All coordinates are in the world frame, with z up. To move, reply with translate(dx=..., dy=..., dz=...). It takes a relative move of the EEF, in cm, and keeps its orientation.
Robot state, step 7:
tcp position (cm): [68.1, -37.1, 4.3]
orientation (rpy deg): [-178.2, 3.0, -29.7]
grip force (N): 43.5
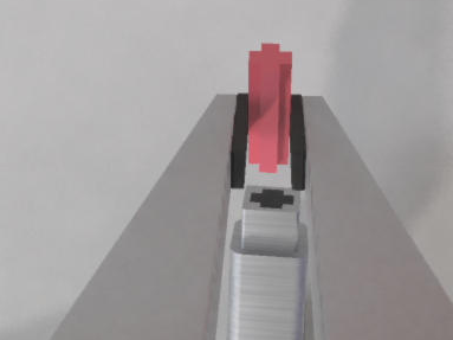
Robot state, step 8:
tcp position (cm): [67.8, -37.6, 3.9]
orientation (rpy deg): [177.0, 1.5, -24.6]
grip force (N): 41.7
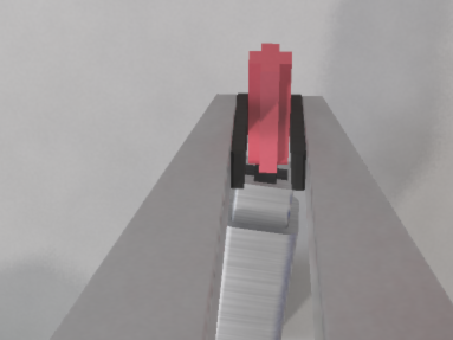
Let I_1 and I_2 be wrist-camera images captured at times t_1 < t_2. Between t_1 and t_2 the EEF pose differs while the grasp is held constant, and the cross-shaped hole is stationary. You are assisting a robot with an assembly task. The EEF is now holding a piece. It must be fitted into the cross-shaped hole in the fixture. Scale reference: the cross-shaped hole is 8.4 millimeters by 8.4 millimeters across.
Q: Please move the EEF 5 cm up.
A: translate(dx=0.0, dy=0.0, dz=5.0)
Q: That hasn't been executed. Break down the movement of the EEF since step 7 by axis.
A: [-0.3, -0.5, -0.4]
